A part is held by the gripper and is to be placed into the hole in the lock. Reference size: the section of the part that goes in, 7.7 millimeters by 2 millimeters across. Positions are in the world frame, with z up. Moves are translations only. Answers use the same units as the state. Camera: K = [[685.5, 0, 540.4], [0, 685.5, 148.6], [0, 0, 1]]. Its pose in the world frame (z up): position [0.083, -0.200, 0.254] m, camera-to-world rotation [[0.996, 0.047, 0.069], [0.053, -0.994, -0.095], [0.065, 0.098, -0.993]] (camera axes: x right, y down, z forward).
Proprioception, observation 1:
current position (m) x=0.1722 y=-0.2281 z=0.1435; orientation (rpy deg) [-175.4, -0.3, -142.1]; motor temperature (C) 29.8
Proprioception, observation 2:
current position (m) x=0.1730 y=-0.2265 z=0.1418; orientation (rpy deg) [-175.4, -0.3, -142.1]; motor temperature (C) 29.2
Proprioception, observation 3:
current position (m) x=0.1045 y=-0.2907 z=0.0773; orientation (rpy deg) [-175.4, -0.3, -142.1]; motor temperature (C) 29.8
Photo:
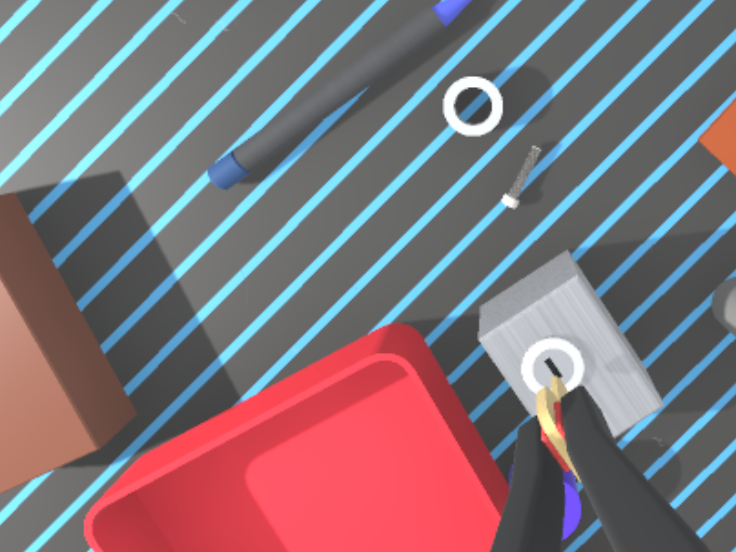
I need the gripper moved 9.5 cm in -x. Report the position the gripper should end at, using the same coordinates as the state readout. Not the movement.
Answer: x=0.0095 y=-0.2907 z=0.0773

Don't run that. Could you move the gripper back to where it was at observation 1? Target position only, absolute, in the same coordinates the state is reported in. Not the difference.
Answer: x=0.1722 y=-0.2281 z=0.1435

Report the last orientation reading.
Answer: [-175.4, -0.3, -142.1]

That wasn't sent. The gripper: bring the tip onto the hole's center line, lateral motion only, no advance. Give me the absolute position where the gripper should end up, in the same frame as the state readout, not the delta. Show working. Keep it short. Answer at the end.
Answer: Now at x=0.1045 y=-0.2907 z=0.0773
Move by x=-0.0017 y=0.0022 z=0.0000
x: 0.1045 - 0.0017 = 0.1028
y: -0.2907 + 0.0022 = -0.2885
z: 0.0773 + 0.0000 = 0.0773
Answer: x=0.1028 y=-0.2885 z=0.0773
